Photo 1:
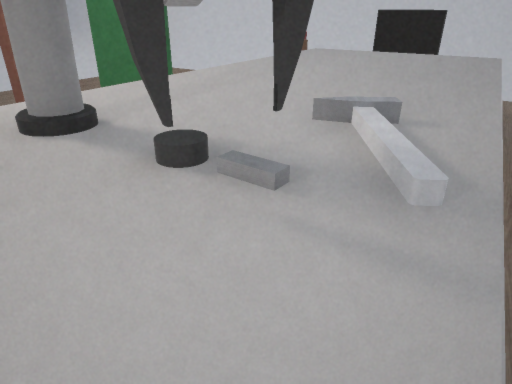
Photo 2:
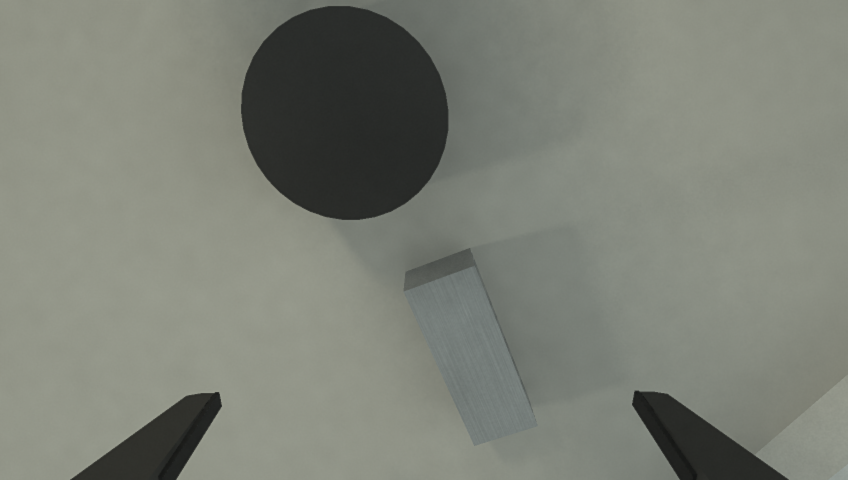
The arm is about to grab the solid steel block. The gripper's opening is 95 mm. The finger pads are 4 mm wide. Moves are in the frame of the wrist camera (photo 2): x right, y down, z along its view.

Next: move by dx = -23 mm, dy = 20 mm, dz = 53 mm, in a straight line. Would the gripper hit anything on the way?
Yes.

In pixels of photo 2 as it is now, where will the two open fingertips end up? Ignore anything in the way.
(223, 403) and (496, 402)
